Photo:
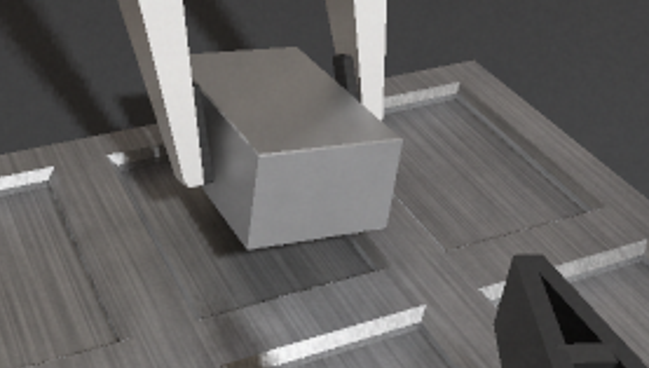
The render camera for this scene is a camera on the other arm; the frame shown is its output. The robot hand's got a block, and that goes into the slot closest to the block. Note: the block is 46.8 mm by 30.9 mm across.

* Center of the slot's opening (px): (239, 207)
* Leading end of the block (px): (269, 181)
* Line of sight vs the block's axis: 60.8 deg
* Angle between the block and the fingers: 23.4 deg
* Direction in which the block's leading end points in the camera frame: [-0.11, 0.91, 0.41]
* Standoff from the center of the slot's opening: 0.49 cm
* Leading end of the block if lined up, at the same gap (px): (240, 188)
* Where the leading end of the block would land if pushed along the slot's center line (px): (268, 199)

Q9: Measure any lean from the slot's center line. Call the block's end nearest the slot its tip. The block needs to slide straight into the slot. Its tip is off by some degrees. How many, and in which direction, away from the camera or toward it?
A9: 6.1 degrees, toward the camera.

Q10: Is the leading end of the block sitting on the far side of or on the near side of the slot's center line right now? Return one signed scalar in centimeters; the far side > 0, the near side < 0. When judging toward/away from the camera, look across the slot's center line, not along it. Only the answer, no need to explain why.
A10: 0.30

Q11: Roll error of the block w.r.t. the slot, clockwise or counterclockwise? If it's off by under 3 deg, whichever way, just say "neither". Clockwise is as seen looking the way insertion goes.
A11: neither

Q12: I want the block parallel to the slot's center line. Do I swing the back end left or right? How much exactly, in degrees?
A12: 4.2 deg left

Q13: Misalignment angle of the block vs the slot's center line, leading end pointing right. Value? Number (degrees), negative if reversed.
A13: -4.2
